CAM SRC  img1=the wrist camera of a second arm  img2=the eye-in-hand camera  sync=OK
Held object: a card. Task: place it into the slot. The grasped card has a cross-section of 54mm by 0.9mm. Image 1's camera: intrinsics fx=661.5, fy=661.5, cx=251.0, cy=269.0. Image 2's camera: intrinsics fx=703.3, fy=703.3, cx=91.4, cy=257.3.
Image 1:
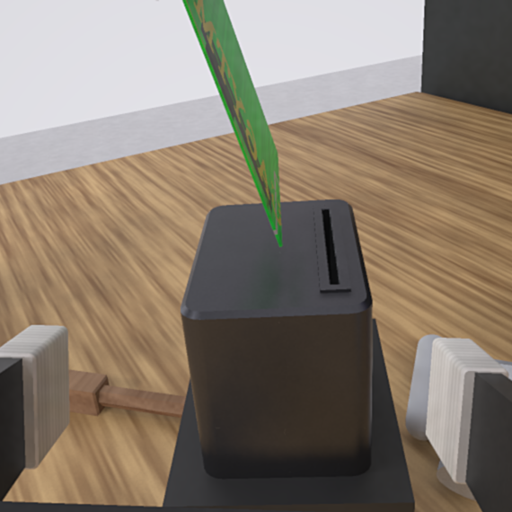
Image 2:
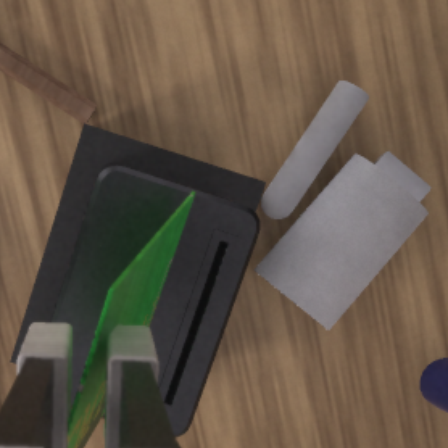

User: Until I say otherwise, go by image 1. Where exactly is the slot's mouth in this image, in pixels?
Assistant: (329, 242)

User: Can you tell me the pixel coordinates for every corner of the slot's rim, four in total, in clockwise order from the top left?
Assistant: (322, 208), (329, 208), (339, 283), (330, 284)

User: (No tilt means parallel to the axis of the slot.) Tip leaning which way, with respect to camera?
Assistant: Away from the camera.

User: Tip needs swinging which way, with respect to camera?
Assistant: Toward the camera.

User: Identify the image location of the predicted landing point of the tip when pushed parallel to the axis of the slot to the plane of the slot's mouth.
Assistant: (280, 226)

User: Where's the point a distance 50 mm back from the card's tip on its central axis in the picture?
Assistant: (228, 59)

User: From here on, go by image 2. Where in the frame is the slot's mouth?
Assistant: (195, 324)

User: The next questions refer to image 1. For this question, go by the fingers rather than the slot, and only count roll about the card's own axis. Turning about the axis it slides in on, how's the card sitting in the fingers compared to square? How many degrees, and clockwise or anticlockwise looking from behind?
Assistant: 15 degrees clockwise

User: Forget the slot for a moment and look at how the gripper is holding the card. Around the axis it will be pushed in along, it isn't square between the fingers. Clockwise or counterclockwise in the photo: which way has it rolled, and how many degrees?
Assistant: clockwise, 15 degrees

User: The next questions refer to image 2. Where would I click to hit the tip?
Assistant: (165, 274)

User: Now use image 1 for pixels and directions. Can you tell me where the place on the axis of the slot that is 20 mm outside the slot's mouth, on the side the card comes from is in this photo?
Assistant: (328, 183)

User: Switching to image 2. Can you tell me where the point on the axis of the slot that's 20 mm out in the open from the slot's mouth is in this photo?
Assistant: (205, 341)

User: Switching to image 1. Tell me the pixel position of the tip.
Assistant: (278, 196)

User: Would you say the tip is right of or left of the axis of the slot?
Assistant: left

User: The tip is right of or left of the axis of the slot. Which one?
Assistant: left

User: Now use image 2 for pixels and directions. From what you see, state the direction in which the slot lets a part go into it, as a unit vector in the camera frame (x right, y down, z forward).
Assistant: [0.01, -0.15, 0.99]

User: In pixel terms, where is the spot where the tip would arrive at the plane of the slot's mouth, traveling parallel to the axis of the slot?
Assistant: (162, 268)

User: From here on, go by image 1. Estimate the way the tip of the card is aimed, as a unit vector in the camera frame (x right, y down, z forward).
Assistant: [0.32, 0.72, 0.62]

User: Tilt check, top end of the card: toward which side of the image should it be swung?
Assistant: Right

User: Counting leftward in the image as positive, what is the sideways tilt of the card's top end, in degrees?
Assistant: 13°

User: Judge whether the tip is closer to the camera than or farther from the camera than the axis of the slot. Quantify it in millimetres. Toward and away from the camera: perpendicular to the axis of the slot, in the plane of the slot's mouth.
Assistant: farther, 14.1 mm

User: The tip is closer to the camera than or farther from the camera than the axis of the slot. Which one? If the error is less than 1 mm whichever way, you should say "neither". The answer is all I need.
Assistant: farther

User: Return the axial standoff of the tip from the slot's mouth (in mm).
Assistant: 11.1 mm

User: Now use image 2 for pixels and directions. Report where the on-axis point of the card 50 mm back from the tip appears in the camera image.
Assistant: (122, 339)
